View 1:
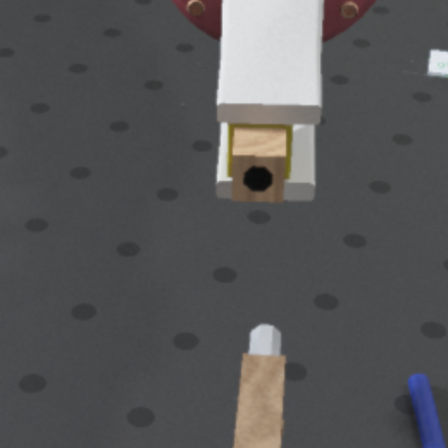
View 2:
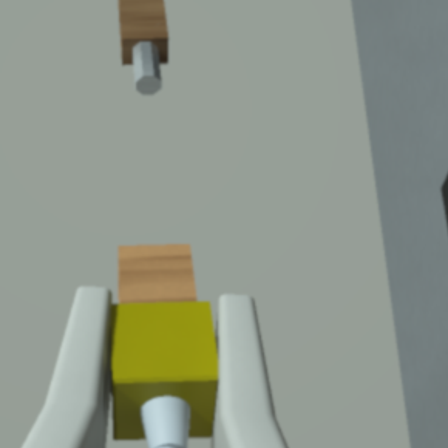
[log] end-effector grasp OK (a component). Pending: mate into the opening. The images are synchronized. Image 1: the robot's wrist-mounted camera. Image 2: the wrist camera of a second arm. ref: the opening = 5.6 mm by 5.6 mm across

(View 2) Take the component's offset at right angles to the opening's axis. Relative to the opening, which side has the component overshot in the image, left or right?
Right
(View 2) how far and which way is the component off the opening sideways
1.9 mm right
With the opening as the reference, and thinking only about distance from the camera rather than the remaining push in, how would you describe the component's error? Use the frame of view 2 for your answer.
Further from the camera than the target
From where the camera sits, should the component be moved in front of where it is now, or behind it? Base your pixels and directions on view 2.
in front
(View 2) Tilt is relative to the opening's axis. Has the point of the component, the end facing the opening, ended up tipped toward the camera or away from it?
Away from it
